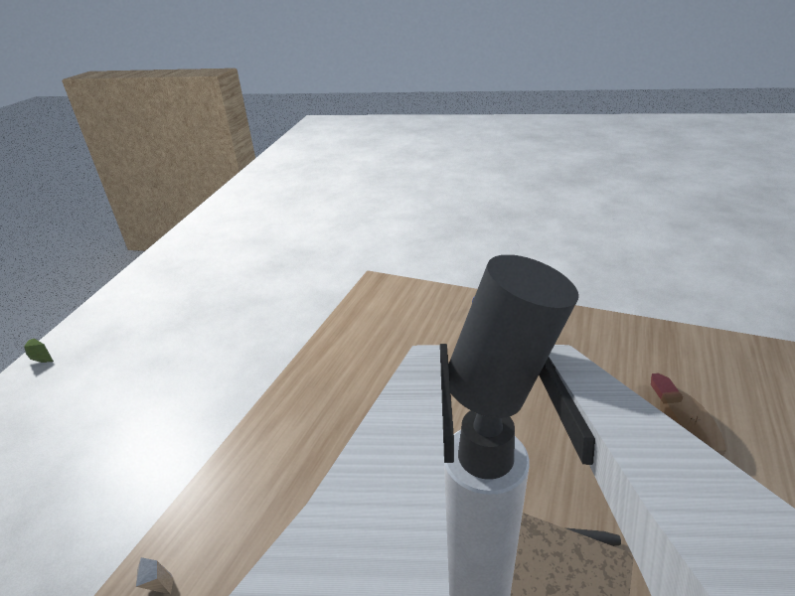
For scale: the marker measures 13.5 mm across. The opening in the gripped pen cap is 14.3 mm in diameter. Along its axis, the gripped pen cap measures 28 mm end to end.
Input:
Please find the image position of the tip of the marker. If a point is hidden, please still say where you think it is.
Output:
(489, 404)

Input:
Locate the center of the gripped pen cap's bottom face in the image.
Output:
(483, 387)

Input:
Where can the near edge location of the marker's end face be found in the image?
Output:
(489, 410)

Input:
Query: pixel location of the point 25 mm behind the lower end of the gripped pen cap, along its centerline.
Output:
(526, 293)

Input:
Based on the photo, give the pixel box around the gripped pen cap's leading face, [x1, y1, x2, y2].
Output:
[444, 360, 522, 419]

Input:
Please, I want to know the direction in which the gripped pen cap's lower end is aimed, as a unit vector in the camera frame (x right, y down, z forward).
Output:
[-0.23, 0.81, 0.54]

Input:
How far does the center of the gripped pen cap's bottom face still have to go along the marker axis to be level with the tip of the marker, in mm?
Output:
5.9 mm

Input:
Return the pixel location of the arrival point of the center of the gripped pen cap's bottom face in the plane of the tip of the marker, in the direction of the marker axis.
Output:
(482, 407)

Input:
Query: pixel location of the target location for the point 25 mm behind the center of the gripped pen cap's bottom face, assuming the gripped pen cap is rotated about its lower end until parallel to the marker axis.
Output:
(489, 290)

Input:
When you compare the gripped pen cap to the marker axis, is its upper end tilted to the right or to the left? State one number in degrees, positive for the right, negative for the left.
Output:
16

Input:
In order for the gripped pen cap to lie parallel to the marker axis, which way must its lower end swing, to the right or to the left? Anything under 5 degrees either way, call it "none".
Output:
right

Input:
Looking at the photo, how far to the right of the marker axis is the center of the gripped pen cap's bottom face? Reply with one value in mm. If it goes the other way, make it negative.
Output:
-1.5

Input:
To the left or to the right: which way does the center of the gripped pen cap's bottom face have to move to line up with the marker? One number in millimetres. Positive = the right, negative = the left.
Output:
1.5

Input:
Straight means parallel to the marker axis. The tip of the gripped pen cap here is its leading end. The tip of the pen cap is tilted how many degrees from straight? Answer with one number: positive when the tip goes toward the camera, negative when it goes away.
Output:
+4°

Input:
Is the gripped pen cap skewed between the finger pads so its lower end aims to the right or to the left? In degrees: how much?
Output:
left, 16 degrees

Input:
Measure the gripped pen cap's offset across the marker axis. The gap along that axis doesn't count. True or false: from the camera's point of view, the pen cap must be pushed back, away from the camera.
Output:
True

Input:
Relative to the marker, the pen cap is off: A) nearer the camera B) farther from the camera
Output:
A
